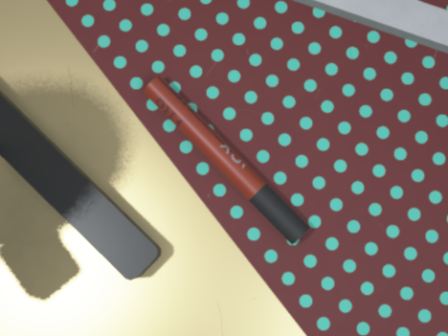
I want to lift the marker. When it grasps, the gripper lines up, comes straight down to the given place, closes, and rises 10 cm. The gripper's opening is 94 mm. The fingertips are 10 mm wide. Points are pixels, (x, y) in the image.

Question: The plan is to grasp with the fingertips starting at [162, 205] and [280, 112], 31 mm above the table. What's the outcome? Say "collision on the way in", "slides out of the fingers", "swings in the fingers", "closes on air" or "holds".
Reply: closes on air
